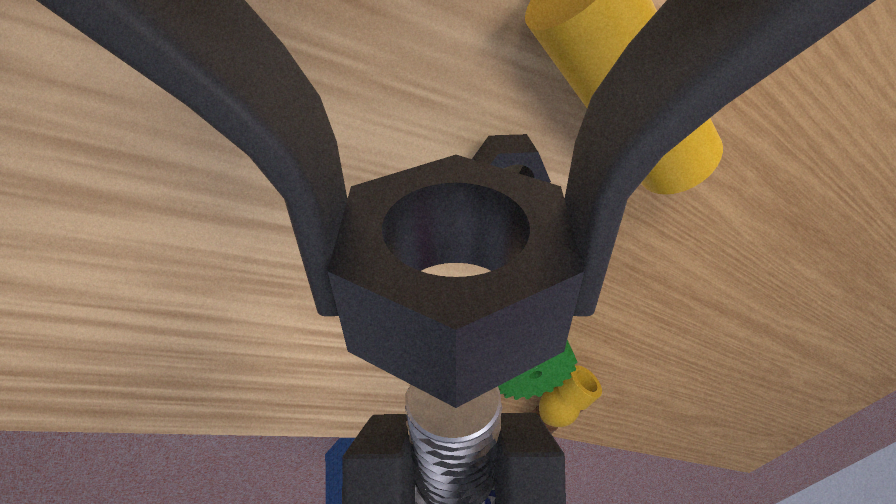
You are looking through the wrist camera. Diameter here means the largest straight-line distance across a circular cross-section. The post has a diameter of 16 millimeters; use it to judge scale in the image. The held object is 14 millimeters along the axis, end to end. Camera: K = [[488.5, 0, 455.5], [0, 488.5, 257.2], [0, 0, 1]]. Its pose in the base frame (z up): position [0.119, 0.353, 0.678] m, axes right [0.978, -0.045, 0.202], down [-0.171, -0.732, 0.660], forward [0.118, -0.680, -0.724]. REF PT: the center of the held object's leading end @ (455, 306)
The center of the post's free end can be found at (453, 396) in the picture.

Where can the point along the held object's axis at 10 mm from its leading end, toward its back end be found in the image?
(455, 248)

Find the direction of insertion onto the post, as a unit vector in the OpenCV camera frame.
[0.01, 0.78, 0.62]

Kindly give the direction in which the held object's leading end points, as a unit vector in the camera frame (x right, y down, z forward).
[0.00, 0.73, 0.68]

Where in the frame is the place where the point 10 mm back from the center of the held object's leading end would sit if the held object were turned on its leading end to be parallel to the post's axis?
(455, 244)

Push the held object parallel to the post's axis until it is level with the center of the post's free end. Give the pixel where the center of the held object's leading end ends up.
(457, 405)

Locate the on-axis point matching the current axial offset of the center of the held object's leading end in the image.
(451, 297)

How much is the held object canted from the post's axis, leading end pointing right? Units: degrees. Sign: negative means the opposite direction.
0

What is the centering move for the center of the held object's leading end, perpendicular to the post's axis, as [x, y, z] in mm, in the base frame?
[-0.3, -0.1, -1.8]

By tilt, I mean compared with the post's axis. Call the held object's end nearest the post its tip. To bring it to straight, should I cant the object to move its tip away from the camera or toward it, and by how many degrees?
Tip toward the camera, 4°

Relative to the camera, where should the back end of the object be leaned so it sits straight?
Away from the camera

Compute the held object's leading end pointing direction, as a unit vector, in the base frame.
[-0.04, -1.00, -0.01]

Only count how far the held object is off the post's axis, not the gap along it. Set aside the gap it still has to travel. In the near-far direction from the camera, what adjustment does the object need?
Move it farther from the camera.

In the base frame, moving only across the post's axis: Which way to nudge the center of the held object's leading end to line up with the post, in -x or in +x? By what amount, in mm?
-x, 0.3 mm
